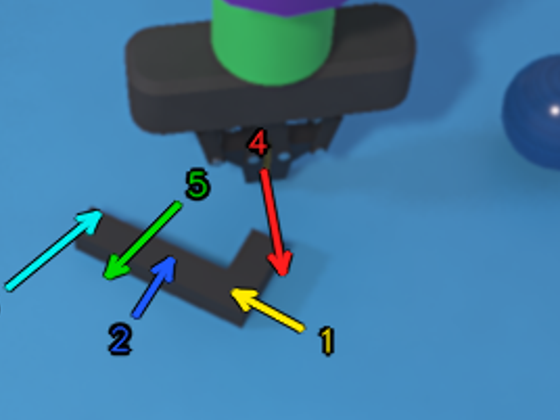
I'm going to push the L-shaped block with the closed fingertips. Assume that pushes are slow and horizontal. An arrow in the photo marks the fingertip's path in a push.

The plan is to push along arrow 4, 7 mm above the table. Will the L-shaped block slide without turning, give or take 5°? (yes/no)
no
